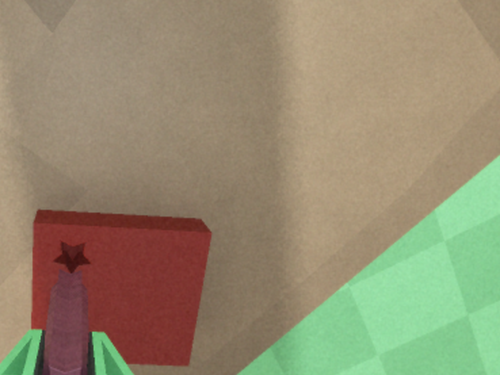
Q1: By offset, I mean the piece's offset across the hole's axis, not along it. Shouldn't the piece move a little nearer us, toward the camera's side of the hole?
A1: Yes
